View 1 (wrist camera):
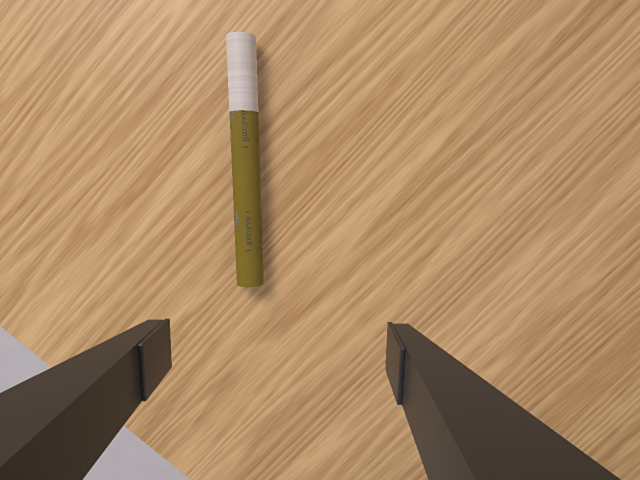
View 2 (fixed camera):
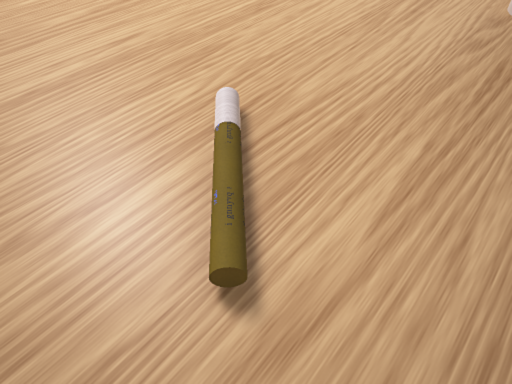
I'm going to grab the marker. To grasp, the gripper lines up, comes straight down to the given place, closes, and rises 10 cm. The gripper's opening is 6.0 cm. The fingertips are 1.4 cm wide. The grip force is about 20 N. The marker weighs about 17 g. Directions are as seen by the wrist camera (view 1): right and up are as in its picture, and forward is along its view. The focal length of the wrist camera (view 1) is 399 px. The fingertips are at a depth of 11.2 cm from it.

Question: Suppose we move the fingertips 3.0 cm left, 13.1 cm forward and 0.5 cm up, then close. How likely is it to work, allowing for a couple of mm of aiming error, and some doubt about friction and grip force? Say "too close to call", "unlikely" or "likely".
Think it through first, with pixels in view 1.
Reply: Open fingertips: [202, 279] and [301, 281]
Their height above the table: 0.8 cm
Way in: clear.
The fingers overlap it by 0.8 cm from their tips.
Width at the pads: 1.5 cm
Once gripped, the pads press on it head-on.
Weight: about 17 g
Center of mass: [245, 165], 6.7 cm horizontally from the middle of where it's gripped
The pads can hold that.
Answer: likely

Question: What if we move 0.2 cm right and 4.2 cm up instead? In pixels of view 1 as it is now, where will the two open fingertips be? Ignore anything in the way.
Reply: [178, 192] and [393, 196]

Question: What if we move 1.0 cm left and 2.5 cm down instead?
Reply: [136, 432] and [351, 435]
